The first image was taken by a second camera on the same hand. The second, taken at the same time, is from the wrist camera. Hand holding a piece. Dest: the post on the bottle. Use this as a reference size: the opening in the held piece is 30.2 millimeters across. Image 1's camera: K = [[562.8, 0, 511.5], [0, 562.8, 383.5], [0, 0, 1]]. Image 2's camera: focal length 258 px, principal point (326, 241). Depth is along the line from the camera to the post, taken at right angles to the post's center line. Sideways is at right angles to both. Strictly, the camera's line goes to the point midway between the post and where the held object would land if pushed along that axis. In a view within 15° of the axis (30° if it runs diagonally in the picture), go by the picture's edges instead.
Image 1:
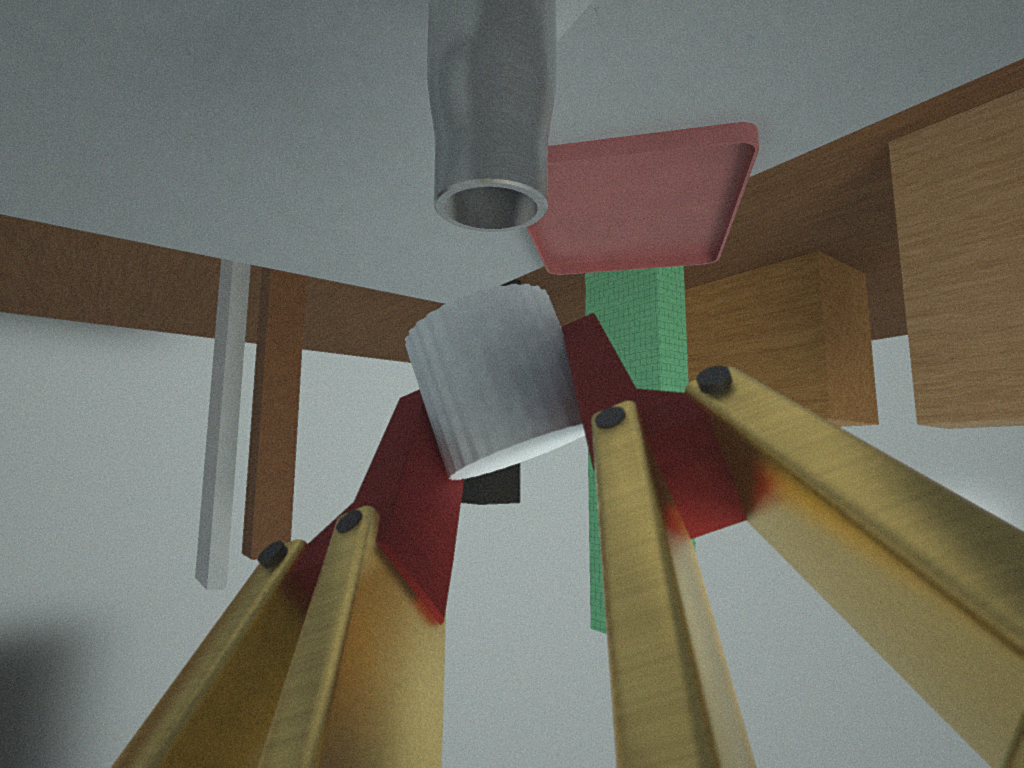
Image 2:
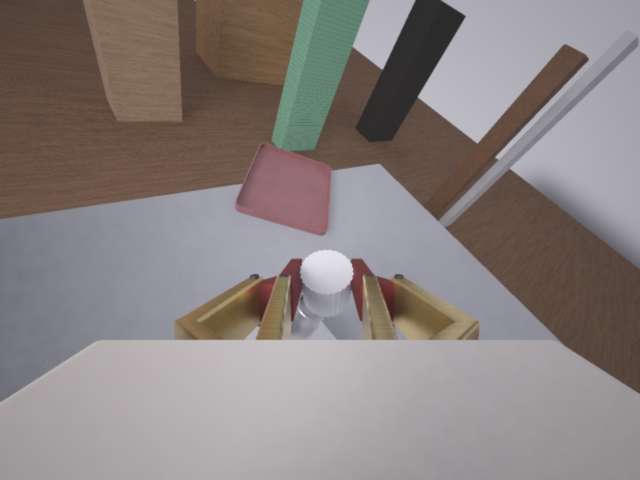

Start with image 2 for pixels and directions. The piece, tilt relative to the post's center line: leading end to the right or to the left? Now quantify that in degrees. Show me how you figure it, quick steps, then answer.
Leading end at (326, 295)
30 mm back along its center line: (326, 271)
If it were straight, that would be at (343, 273)
The difference has a component of 14.2 px to the left
At about 1.56 px/mm, that's 14.2 / 1.56 = 9.1 mm
Its tail end leans asin(9.1 / 30) = 18° that way, so its leading end points to the right
So: right, 18°

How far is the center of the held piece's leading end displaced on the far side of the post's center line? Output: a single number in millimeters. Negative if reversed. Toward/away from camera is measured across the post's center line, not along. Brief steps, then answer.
Image 2: leading end at (326, 295), post at (313, 303)
Image 1: leading end at (477, 322), post at (490, 209)
Let g be the gap along the axis, d the offset away from image 2's camera, and s the offset to the right in image 2
s ≈ 4.5 mm
In image 2 it looks 10.4 mm out along the axis: 0.53 g + 0.85 d - 0.02 s = 10.4
In image 1 it looks 24.7 mm out along the axis: 0.9 g + 0.42 d - 0.1 s = 24.7
Solving: g = 31.3 mm, d = -7.2 mm
So: -7.2

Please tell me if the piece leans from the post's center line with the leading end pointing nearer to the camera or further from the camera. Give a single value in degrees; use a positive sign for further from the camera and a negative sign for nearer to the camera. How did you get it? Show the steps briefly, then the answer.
Leading end at (326, 295)
30 mm back along its center line: (326, 271)
If it were straight, that would be at (343, 273)
The difference has a component of 6.6 px nearer to the camera
At about 1.19 px/mm, that's 6.6 / 1.19 = 5.5 mm
Its tail end leans asin(5.5 / 30) = 11° that way, so its leading end points further from the camera
So: +11
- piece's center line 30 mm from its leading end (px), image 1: (523, 446)
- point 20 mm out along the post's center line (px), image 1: (490, 286)
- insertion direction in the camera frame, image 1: [0.00, -0.99, 0.15]
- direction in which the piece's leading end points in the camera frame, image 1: [-0.34, -0.91, 0.23]
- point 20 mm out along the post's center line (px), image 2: (321, 292)
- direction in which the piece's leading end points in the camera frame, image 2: [0.00, 0.66, 0.75]
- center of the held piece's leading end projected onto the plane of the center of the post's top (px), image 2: (313, 313)
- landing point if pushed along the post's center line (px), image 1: (479, 193)
